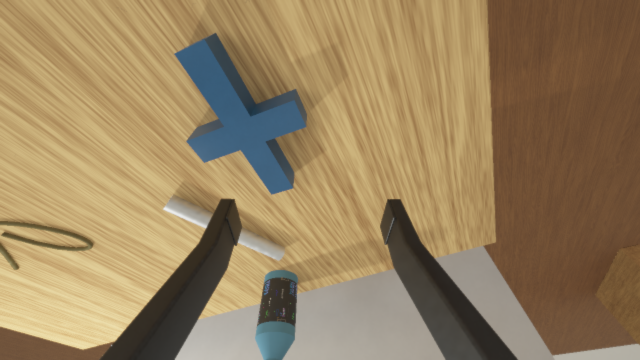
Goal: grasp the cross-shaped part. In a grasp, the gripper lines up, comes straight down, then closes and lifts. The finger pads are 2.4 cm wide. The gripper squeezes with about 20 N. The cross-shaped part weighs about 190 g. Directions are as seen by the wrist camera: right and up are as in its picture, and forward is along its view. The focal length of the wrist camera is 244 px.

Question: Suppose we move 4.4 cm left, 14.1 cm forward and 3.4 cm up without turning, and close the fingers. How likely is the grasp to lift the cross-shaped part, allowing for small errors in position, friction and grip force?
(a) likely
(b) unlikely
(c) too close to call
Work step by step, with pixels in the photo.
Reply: Open fingertips: [241, 167] and [314, 167]
Their height above the table: 1.5 cm
Way in: clear.
The fingers overlap it by 1.5 cm from their tips.
Width at the pads: 4.1 cm
Once gripped, the pads press on it head-on.
Weight: about 190 g
Center of mass: [248, 127], 5.6 cm horizontally from the middle of where it's gripped
The pads can hold that.
Answer: a

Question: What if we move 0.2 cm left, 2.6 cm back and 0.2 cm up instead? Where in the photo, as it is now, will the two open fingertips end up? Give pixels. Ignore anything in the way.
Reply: [217, 217] and [393, 216]

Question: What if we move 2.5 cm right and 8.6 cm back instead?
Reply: [224, 264] and [580, 261]

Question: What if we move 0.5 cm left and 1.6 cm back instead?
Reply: [219, 217] and [382, 217]

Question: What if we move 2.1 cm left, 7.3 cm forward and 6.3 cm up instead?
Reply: [242, 130] and [338, 131]
